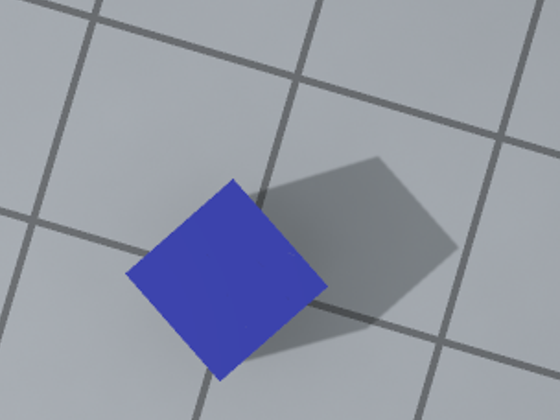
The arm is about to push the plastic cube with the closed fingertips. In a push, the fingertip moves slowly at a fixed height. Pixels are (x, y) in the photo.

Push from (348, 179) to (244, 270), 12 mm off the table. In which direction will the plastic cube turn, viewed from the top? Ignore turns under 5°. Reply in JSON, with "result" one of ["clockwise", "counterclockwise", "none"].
{"result": "none"}
